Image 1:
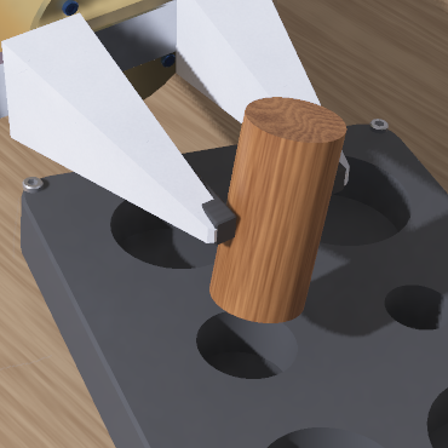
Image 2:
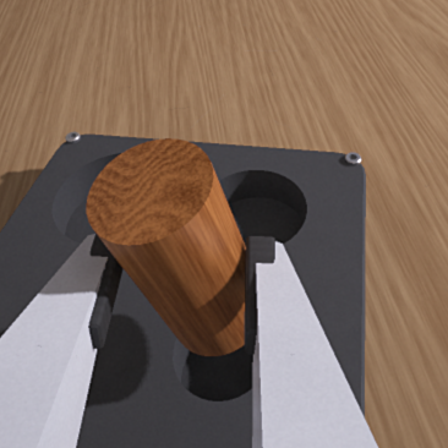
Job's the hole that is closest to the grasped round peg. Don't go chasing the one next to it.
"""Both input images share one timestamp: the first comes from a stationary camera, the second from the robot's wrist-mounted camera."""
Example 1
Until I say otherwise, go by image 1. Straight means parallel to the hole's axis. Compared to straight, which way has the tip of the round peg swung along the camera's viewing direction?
Toward the camera
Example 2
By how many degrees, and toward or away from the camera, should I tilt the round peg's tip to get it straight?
9 degrees, away from the camera.
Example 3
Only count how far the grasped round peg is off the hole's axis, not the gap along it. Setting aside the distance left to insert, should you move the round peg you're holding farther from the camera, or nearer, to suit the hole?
Farther
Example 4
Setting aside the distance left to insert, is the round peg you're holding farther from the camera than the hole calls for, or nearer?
Nearer
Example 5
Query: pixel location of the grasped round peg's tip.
(256, 296)
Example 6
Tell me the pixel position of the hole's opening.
(247, 343)
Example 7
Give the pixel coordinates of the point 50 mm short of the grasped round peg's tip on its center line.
(291, 139)
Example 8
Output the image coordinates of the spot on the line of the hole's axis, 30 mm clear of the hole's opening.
(258, 264)
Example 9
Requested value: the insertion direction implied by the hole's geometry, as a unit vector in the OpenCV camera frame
[-0.06, 0.77, 0.63]
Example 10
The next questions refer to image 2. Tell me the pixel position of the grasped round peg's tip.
(217, 306)
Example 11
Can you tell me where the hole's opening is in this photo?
(221, 349)
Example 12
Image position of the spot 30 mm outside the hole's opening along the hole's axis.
(210, 295)
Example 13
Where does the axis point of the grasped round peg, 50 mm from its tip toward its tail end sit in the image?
(158, 203)
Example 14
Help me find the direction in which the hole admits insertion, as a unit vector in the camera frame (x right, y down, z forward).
[0.06, 0.77, 0.64]
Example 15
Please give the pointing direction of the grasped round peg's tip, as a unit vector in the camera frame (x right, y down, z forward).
[0.20, 0.69, 0.69]
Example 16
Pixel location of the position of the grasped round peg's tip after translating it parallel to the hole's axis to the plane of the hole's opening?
(224, 342)
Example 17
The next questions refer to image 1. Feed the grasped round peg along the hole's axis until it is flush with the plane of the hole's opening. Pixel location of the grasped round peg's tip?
(249, 349)
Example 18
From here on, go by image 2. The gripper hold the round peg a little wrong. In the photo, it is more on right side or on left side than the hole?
Right side
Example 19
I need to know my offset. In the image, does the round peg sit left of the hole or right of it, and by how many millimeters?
Right of it, 1 mm
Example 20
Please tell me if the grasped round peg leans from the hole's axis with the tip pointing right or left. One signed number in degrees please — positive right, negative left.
10
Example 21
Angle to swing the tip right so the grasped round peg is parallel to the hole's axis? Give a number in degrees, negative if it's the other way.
-10
